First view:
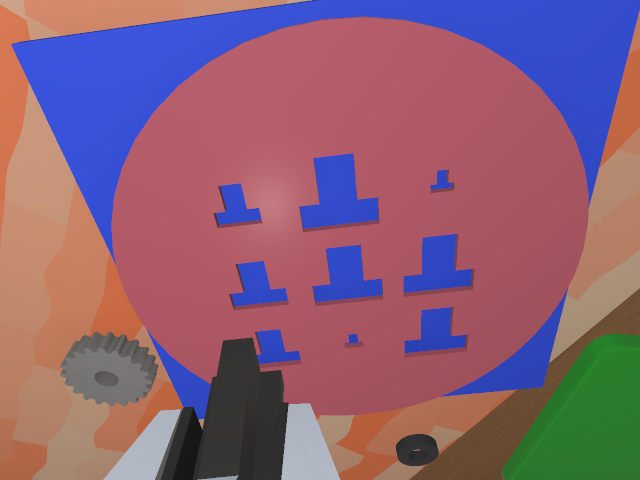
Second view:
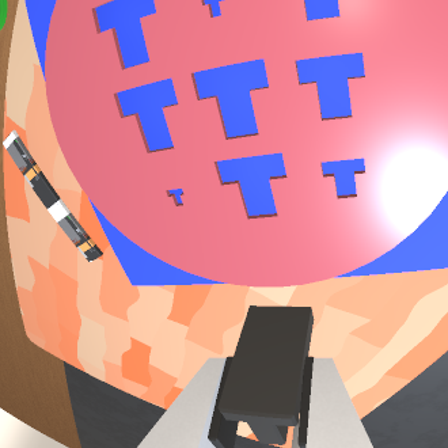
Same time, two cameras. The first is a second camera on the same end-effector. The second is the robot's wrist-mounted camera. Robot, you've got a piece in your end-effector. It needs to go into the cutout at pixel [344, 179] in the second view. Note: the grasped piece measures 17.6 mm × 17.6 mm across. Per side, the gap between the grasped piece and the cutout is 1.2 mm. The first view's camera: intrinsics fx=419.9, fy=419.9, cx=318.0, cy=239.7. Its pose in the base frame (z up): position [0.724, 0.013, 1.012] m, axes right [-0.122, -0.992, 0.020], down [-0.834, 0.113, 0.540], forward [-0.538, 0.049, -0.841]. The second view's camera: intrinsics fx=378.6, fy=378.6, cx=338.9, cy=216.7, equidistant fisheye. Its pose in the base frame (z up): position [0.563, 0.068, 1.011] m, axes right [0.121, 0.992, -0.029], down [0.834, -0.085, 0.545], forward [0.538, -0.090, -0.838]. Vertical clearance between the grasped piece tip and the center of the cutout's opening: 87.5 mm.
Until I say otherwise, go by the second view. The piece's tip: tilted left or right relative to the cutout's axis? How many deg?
Right, 2 deg

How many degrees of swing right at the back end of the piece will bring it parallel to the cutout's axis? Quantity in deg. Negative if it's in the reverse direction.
2

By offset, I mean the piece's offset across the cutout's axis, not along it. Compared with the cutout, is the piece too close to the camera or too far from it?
Too far

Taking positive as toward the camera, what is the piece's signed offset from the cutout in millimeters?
-3.9 mm

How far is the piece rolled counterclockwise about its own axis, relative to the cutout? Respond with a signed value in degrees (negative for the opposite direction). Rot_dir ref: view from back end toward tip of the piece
-2

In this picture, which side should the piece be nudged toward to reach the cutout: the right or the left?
It should be nudged toward the right.

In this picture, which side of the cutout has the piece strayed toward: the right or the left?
It has strayed toward the left.
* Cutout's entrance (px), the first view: (234,205)
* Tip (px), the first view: (244,361)
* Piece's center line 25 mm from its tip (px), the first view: (233,458)
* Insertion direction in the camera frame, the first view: [-0.02, -0.54, 0.84]
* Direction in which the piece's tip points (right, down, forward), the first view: [-0.06, -0.54, 0.84]
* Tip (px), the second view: (286,325)
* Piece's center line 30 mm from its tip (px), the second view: (266,416)
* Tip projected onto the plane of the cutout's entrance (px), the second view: (312,183)
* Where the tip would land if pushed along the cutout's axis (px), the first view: (270,201)
